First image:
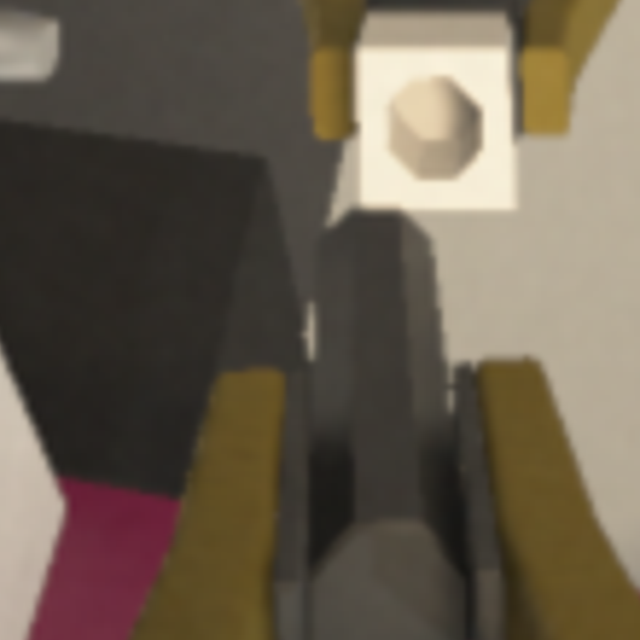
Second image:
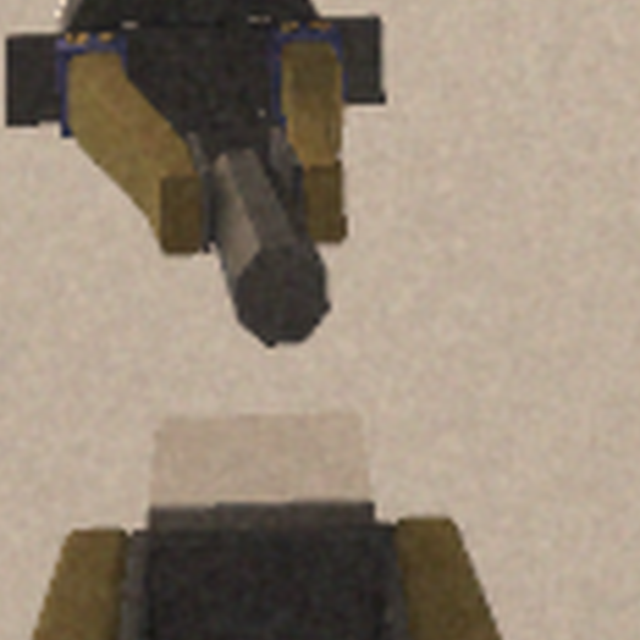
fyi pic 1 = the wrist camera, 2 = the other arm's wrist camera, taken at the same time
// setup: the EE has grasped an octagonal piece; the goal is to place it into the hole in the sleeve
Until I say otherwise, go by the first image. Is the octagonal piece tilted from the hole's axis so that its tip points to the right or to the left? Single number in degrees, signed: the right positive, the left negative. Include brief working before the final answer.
Tip at (374, 263)
50 mm back along its center line: (386, 543)
If it were straight, that would be at (325, 507)
The difference has a component of 66.6 px to the right
At about 10.8 px/mm, that's 66.6 / 10.8 = 6.2 mm
Its back end leans asin(6.2 / 50) = 7° that way, so its tip points to the left
=> -7
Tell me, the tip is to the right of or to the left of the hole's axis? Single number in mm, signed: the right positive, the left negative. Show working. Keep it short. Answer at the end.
Tip at (374, 263), hole at (434, 128)
Gap along the axis ≈ 54.0 mm
Pushed straight in, it lands at (406, 108)
Its miss has a component of 30.9 px to the left
Scale that way ≈ 6.33 px/mm
Offset = 30.9 / 6.33 = 4.9 mm
=> -4.9
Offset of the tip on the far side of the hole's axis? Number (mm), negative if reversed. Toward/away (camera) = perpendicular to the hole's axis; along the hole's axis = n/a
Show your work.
The first image: tip at (374, 263), hole at (434, 128)
The second image: tip at (283, 296), hole at (260, 519)
Let g be the gap along the axis, d the offset away from the first image's camera, and s the offset to the right in the first image
s ≈ -4.9 mm
In the first image it looks 16.3 mm out along the axis: 0.34 g + 0.94 d + 0.02 s = 16.3
In the second image it looks 28.9 mm out along the axis: 0.49 g - 0.85 d - 0.2 s = 28.9
Solving: g = 53.6 mm, d = -1.9 mm
=> -1.9
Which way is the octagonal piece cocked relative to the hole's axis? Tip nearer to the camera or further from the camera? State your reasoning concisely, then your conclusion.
Tip at (374, 263)
50 mm back along its center line: (386, 543)
If it were straight, that would be at (325, 507)
The difference has a component of 21.3 px further from the camera
At about 11.55 px/mm, that's 21.3 / 11.55 = 1.8 mm
Its back end leans asin(1.8 / 50) = 2° that way, so its tip points nearer to the camera
=> nearer
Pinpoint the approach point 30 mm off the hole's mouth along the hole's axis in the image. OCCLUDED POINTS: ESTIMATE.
(422, 207)
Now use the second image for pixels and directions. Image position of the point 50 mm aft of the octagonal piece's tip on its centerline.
(246, 202)
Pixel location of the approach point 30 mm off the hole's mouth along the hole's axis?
(257, 393)
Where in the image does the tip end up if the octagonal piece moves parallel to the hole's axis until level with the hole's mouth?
(296, 492)
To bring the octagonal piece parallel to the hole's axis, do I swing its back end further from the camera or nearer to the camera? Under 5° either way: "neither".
neither
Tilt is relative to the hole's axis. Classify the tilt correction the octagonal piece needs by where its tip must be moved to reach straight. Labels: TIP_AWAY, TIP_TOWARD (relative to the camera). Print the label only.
TIP_AWAY
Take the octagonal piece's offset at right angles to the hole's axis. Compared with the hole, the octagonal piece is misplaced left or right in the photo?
Right
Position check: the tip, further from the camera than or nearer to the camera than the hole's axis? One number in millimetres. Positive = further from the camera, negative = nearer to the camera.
-2.8
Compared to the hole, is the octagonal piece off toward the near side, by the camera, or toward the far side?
Toward the near side, 2.8 mm.
